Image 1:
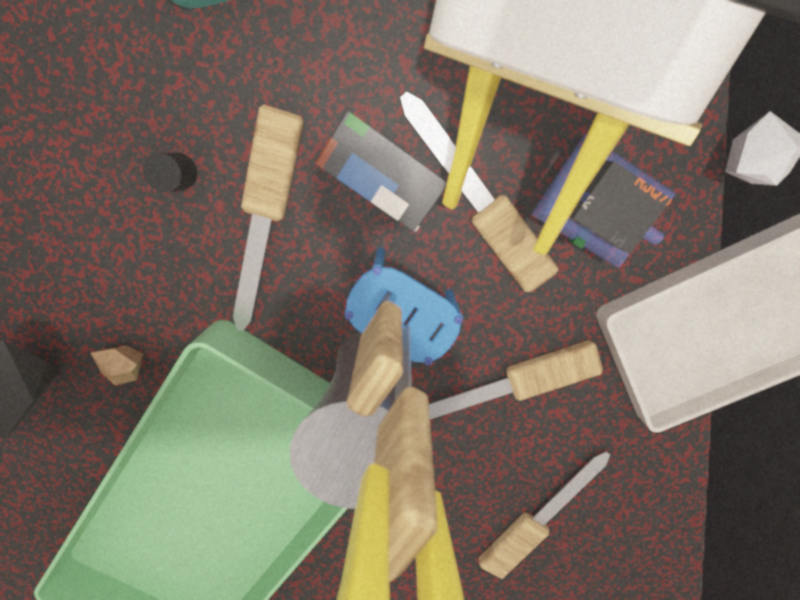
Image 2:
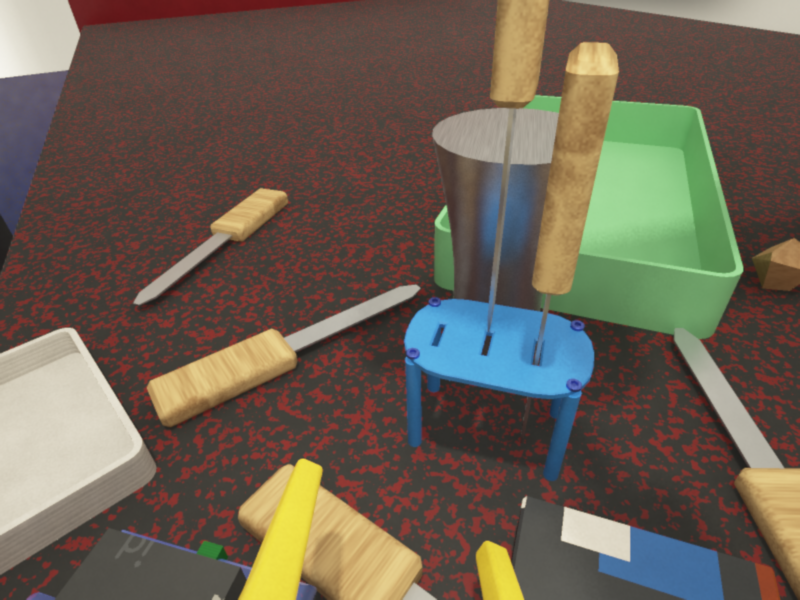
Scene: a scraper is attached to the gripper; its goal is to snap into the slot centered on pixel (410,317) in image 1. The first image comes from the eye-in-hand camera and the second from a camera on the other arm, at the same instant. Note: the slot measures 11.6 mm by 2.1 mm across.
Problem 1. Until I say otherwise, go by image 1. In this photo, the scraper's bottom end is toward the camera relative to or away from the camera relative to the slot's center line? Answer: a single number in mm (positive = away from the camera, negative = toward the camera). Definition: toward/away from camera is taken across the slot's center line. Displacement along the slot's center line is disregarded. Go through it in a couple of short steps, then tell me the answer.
Image 1: tip at (404, 327), slot at (410, 317)
Image 2: tip at (489, 328), slot at (487, 342)
Let g be the gap along the axis, d the offset away from image 1's camera, and s the offset to the right in image 1
s ≈ -3.4 mm
In image 1 it looks 5.2 mm out along the axis: 0.36 g + 0.93 d + 0.02 s = 5.2
In image 2 it looks 4.6 mm out along the axis: 0.75 g + 0.58 d - 0.32 s = 4.6
Solving: g = 0.4 mm, d = 5.5 mm
Answer: 5.5

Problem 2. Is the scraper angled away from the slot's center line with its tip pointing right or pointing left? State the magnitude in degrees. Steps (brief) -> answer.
Tip at (404, 327)
50 mm back along its center line: (403, 378)
If it were straight, that would be at (405, 375)
The difference has a component of 2.2 px left
At about 2.45 px/mm, that's 2.2 / 2.45 = 0.9 mm
Its rear end leans asin(0.9 / 50) = 1° that way, so its tip points right
Answer: Right, 1 degree

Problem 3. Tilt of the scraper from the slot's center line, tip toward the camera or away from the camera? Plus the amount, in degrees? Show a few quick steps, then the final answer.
Tip at (404, 327)
50 mm back along its center line: (403, 378)
If it were straight, that would be at (405, 375)
The difference has a component of 2.7 px away from the camera
At about 2.17 px/mm, that's 2.7 / 2.17 = 1.2 mm
Its rear end leans asin(1.2 / 50) = 1° that way, so its tip points toward the camera
Answer: Toward, 1 degree

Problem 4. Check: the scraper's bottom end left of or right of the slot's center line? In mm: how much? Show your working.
Tip at (404, 327), slot at (410, 317)
Gap along the axis ≈ 0.4 mm
Pushed straight in, it lands at (404, 327)
Its miss has a component of 6.5 px left
Scale that way ≈ 1.94 px/mm
Offset = 6.5 / 1.94 = 3.4 mm
Answer: Left, 3.4 mm

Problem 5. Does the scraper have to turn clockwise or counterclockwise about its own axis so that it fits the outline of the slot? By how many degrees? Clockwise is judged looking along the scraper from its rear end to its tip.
Clockwise, 2 degrees
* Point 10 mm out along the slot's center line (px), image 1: (410, 324)
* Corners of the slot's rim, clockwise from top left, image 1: (414, 307), (418, 309), (406, 327), (402, 325)
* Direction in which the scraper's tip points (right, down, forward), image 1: [0.02, -0.35, 0.94]
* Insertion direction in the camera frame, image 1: [0.00, -0.32, 0.95]
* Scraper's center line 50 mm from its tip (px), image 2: (504, 186)
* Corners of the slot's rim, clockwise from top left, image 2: (486, 330), (493, 331), (487, 354), (480, 353)
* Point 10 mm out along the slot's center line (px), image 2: (489, 318)
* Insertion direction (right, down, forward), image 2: [0.03, 0.80, 0.60]
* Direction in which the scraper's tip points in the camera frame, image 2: [0.02, 0.81, 0.58]
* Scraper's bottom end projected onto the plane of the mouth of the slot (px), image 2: (489, 329)
